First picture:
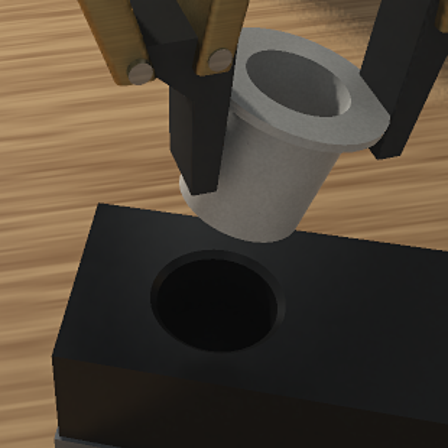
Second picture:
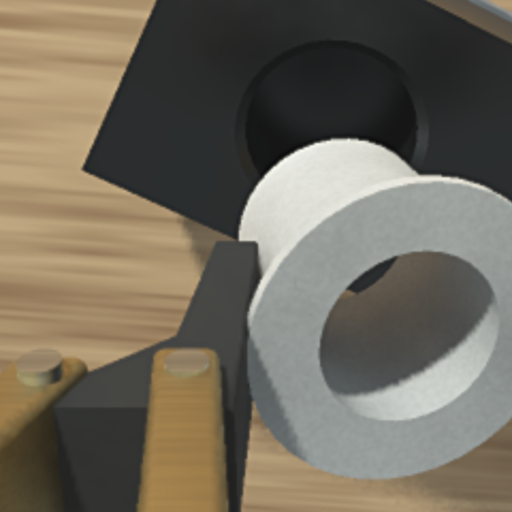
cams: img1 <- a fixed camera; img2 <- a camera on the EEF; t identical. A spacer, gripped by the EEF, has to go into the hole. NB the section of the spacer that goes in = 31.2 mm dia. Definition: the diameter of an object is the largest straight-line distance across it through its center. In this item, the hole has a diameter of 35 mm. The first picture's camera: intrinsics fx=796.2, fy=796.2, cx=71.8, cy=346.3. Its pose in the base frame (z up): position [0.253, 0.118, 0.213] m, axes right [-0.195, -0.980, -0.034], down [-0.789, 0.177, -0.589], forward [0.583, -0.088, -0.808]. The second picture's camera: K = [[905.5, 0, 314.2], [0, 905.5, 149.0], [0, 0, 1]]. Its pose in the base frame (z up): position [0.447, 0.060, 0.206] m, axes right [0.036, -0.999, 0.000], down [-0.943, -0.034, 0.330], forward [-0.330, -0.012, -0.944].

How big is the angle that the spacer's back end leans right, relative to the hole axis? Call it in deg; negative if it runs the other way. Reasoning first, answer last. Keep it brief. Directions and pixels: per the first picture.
Leading end at (239, 197)
30 mm back along its center line: (293, 92)
If it were straight, that would be at (258, 94)
The difference has a component of 34.2 px right
At about 4.71 px/mm, that's 34.2 / 4.71 = 7.3 mm
Its back end leans asin(7.3 / 30) = 14° that way, so its leading end points left
=> 14
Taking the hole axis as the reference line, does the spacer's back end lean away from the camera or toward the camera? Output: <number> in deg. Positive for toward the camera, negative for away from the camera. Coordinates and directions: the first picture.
-7
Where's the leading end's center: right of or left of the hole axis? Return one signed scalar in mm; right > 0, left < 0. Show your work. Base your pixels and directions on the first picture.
Leading end at (239, 197), hole at (217, 299)
Gap along the axis ≈ 41.9 mm
Pushed straight in, it lands at (219, 305)
Its miss has a component of 3.4 px right
Scale that way ≈ 3.51 px/mm
Offset = 3.4 / 3.51 = 1.0 mm
=> 1.0
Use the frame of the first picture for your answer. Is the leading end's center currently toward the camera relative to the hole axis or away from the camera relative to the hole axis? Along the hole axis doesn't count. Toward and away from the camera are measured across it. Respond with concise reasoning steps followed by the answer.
The first picture: leading end at (239, 197), hole at (217, 299)
The second picture: leading end at (335, 232), hole at (331, 135)
Let g be the gap along the axis, d the offset away from the first picture's camera, and s the offset to the right in the first picture
s ≈ 1.0 mm
In the first picture it looks 25.4 mm out along the axis: 0.64 g + 0.76 d = 25.4
In the second picture it looks 15.4 mm out along the axis: 0.32 g - 0.82 d + 0.48 s = 15.4
Solving: g = 41.9 mm, d = -1.9 mm
=> toward
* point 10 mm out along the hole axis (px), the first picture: (221, 276)
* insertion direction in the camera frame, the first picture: [0.03, 0.59, 0.81]
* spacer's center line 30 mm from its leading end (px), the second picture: (403, 327)
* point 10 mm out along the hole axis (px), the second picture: (332, 151)
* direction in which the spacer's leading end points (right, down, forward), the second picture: [-0.27, -0.32, 0.91]
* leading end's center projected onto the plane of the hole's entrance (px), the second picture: (331, 146)
